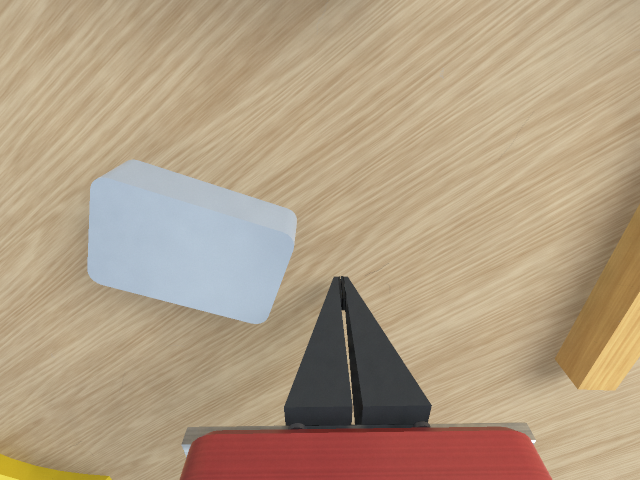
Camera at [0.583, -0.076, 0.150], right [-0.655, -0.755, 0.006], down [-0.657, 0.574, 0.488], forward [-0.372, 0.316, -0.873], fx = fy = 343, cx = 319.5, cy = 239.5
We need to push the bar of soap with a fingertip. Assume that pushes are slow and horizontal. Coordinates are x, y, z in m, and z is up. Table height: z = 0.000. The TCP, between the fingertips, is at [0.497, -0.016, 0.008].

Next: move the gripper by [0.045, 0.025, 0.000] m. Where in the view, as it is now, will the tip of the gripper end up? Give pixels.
[241, 253]

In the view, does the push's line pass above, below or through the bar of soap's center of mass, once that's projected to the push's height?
Through it

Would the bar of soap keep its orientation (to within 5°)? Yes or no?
Yes
